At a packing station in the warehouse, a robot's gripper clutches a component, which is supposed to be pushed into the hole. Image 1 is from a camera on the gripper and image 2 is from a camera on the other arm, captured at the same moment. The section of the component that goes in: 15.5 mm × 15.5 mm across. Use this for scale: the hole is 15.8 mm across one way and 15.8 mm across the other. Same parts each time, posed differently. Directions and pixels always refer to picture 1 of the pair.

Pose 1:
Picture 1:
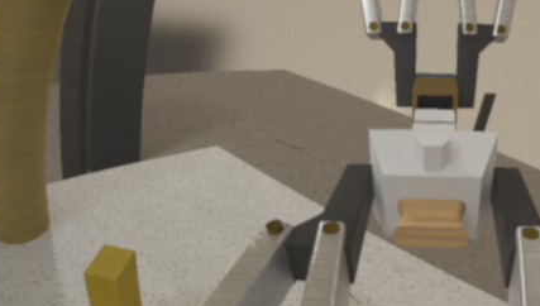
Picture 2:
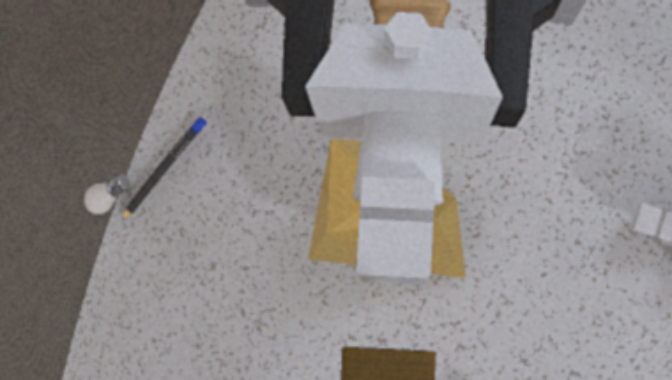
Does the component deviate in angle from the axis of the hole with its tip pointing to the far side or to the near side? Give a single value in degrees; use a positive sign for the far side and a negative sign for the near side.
0.0
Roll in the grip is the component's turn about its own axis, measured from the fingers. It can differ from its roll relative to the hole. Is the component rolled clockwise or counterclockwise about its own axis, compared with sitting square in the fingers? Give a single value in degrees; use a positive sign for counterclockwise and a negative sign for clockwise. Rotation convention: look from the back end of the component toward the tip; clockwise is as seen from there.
0.0
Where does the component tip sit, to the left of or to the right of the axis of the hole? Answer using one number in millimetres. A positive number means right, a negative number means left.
0.0
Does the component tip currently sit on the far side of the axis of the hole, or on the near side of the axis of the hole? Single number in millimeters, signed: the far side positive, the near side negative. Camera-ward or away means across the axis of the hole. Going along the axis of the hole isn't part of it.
0.0
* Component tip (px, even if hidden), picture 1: (434,126)
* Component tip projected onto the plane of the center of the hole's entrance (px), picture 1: (434,112)

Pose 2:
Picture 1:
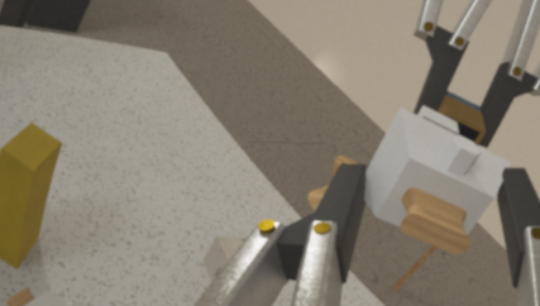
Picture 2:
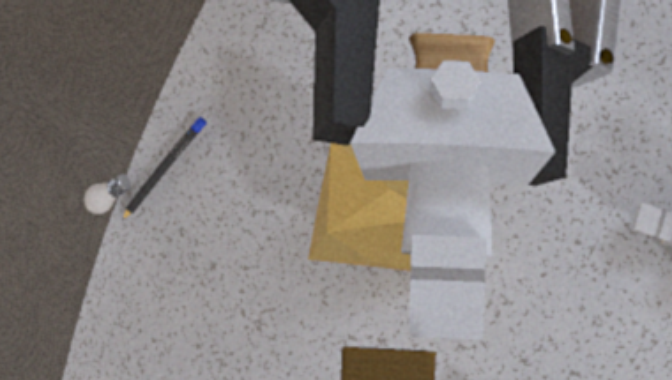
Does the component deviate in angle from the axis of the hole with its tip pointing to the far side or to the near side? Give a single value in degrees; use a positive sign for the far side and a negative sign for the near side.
+1.4
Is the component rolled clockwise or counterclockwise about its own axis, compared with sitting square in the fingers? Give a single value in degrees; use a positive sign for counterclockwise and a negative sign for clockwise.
-27.6
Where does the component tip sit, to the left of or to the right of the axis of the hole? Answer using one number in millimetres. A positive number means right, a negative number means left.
-10.2
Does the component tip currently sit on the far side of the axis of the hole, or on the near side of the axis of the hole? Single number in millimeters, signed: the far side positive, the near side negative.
-6.6
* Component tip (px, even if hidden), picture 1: (430,128)
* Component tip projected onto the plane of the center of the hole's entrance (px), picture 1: (431,125)

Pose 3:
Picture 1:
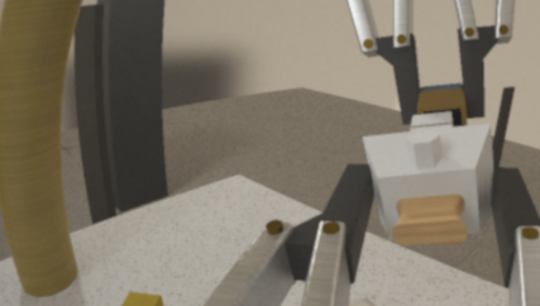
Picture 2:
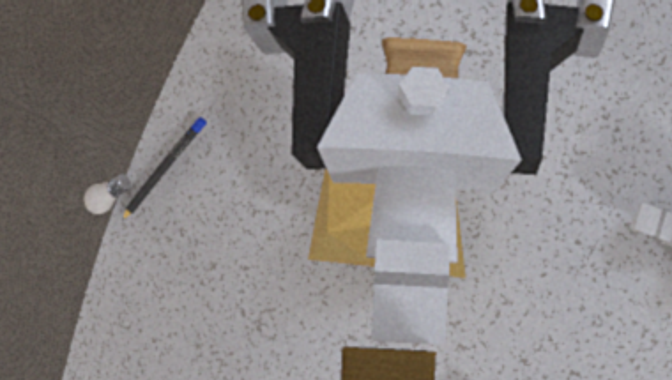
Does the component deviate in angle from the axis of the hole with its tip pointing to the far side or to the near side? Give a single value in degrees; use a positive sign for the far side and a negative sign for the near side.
+2.6
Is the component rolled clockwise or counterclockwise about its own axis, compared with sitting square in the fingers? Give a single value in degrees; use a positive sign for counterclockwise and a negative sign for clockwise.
+7.9
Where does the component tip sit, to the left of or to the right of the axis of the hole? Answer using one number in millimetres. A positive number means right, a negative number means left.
-3.8
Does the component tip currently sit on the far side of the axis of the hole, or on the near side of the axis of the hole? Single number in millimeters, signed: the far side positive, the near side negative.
+0.6
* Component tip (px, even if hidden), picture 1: (434,130)
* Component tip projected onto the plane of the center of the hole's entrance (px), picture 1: (434,128)

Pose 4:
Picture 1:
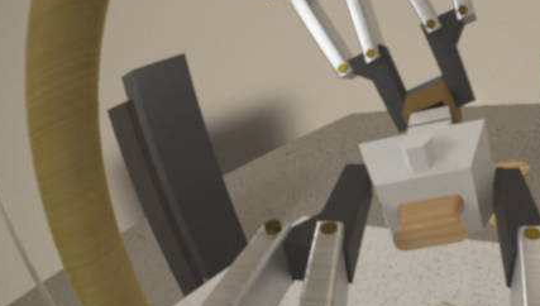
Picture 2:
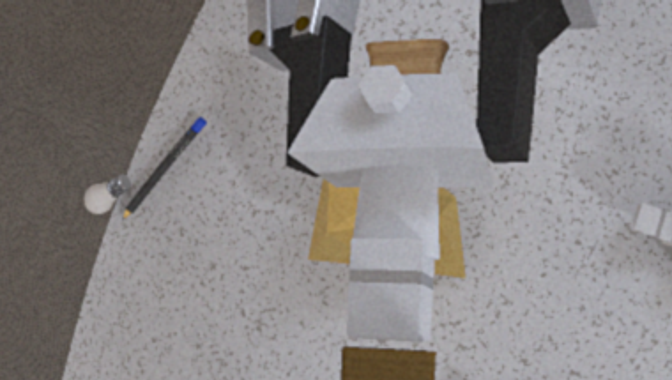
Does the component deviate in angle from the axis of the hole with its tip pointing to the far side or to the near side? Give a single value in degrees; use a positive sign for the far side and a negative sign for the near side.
+1.1
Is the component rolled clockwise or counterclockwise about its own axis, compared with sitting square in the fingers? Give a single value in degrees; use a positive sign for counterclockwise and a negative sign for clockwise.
+14.0
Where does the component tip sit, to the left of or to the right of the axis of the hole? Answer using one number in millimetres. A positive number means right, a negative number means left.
+0.1
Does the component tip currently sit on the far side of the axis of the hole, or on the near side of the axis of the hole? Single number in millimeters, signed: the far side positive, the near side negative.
+0.1
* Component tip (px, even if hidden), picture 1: (433,126)
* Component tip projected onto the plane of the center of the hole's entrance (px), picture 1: (433,124)

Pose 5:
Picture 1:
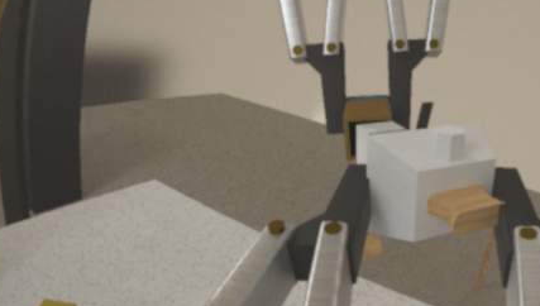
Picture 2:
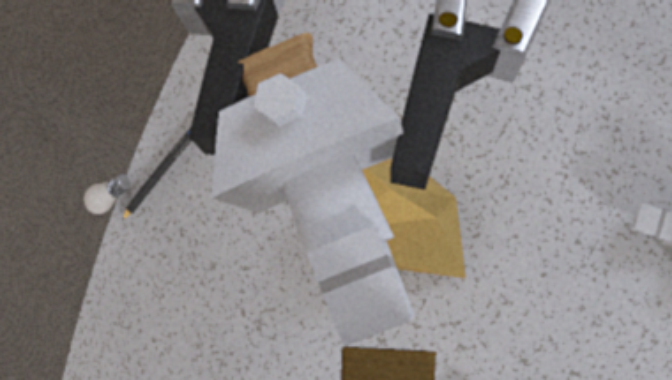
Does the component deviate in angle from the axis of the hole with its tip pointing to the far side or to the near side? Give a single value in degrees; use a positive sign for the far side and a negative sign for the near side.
+5.2
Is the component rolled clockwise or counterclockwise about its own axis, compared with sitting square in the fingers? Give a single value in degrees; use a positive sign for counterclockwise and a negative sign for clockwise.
-3.5
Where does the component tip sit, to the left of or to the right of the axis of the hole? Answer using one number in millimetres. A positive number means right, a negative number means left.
+2.0
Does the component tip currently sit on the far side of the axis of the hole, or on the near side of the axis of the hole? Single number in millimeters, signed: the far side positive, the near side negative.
-0.5
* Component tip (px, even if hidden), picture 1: (373,141)
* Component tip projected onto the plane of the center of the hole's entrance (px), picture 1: (373,137)

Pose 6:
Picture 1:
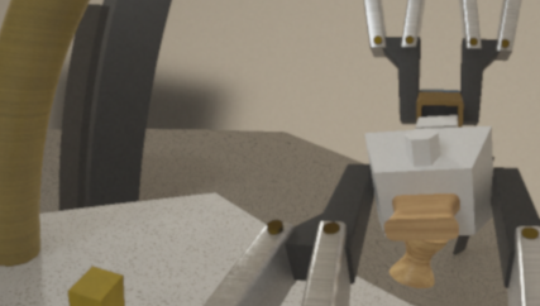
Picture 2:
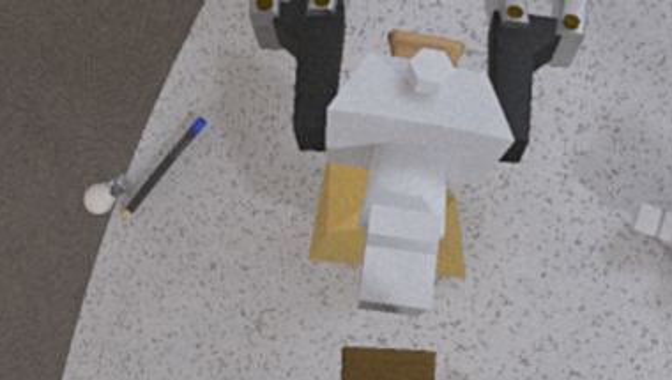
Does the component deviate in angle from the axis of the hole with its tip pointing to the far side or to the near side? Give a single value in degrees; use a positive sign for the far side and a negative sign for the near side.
-4.3
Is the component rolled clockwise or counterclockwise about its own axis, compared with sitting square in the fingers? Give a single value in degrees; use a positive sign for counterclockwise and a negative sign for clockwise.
+6.3
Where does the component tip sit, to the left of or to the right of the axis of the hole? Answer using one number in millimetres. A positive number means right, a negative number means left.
0.0
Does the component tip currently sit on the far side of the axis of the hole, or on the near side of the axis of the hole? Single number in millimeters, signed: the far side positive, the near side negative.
+2.2
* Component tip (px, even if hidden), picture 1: (439,133)
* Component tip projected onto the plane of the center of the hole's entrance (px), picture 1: (439,127)
